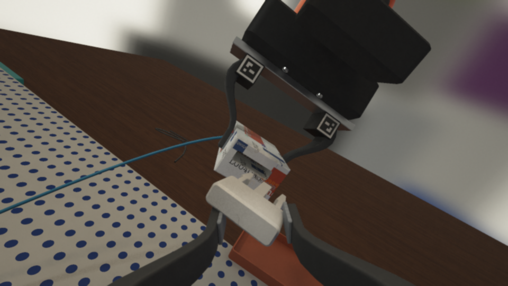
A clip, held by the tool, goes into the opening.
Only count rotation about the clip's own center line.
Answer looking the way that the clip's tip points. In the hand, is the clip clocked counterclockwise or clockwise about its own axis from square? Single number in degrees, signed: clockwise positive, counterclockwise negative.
33

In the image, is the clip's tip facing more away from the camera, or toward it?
Away
